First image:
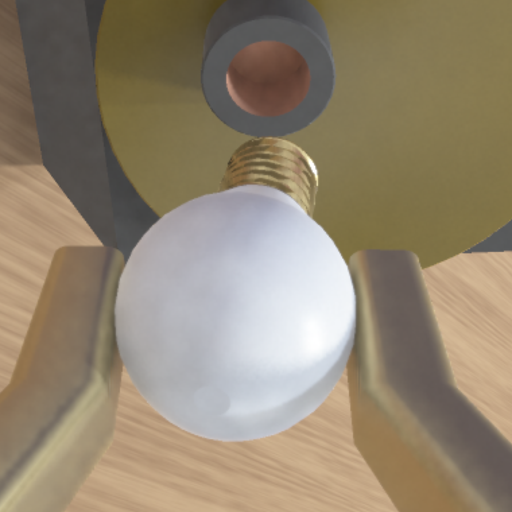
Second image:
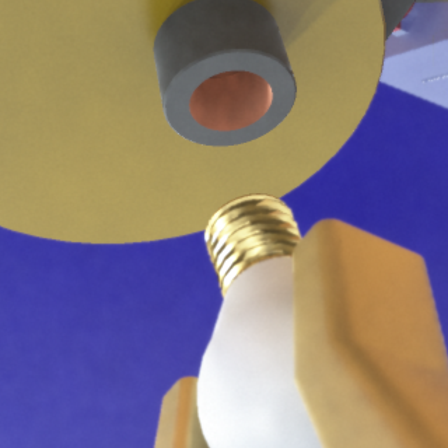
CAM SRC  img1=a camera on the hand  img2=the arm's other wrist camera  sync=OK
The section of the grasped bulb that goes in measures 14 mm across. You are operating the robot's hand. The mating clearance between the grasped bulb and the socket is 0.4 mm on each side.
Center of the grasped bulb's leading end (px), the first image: (272, 174)
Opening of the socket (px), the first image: (268, 79)
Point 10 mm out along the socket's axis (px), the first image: (269, 105)
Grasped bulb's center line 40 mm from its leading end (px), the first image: (220, 367)
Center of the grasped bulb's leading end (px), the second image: (247, 225)
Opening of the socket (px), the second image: (231, 101)
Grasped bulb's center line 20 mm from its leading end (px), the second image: (285, 325)
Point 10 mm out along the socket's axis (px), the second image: (241, 143)
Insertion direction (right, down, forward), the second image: [-0.22, -0.73, 0.65]
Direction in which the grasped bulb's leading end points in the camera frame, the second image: [-0.30, -0.60, 0.74]
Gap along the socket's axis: 27.9 mm
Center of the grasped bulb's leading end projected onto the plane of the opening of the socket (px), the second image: (218, 98)
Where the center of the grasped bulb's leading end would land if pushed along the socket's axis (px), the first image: (268, 92)
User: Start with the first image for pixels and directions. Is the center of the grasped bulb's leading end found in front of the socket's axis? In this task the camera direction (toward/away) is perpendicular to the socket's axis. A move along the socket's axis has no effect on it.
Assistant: No
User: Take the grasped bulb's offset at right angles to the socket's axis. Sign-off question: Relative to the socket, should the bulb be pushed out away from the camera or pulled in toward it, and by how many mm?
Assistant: In toward the camera, 2.5 mm
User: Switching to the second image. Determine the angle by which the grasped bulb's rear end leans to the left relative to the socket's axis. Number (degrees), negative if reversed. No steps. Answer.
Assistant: -5
